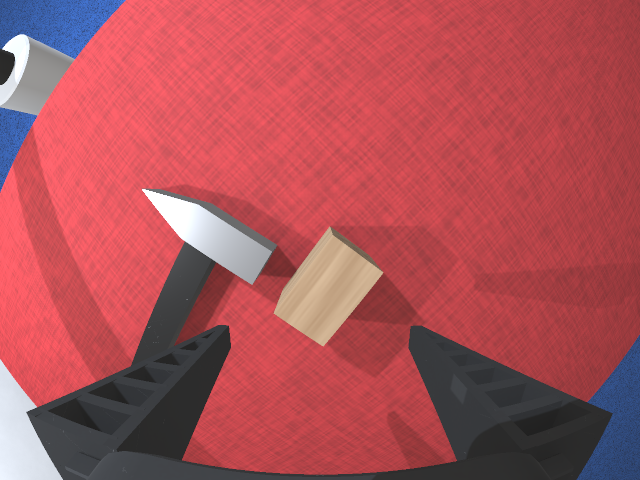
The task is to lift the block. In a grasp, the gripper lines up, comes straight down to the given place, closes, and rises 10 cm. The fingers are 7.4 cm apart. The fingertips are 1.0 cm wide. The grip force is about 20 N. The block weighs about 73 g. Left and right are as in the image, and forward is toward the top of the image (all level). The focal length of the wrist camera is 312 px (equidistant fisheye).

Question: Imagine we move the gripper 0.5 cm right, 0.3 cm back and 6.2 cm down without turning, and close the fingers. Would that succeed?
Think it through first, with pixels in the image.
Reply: Open fingertips: (265, 297) and (388, 297)
Their height above the table: 5.6 cm
Way in: clear.
Between the pads: nothing. They close 0.3 cm short of it.
Answer: No

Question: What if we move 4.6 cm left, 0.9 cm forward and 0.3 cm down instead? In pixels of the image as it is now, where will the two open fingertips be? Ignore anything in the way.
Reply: (135, 307) and (296, 316)

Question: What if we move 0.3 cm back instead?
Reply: (230, 342) and (408, 342)

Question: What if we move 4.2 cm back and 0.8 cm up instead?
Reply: (236, 425) and (402, 425)
